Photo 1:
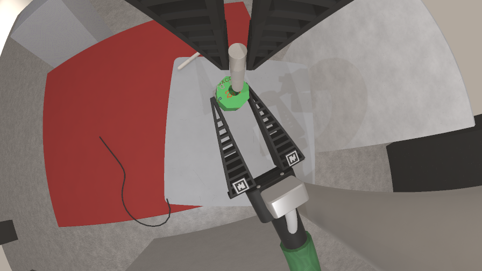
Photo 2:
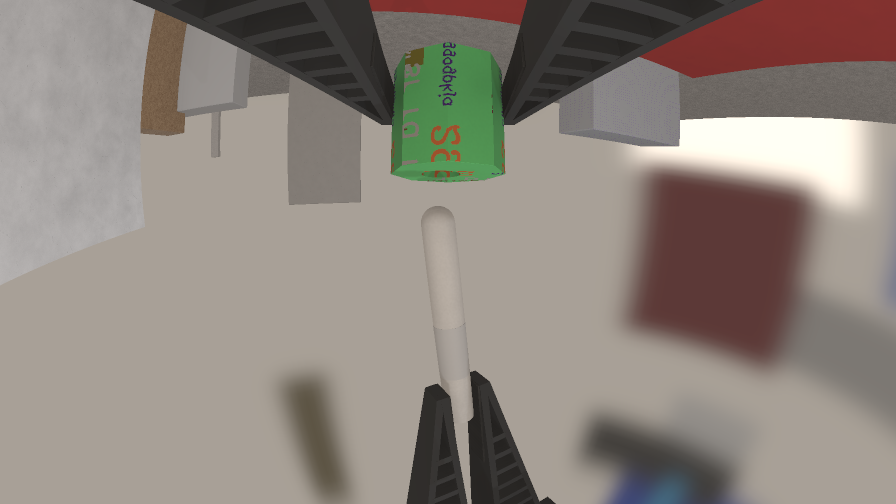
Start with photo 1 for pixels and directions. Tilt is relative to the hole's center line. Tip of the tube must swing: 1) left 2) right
1

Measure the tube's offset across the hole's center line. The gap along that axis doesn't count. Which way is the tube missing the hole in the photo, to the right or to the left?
It's missing it to the right.

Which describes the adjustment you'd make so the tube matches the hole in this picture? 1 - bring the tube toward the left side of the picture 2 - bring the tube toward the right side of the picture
1

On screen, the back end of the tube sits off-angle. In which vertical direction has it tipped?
Up

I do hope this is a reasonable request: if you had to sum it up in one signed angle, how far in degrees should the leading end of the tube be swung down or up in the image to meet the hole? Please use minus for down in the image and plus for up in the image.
+4°

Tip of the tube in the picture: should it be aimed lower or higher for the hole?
higher
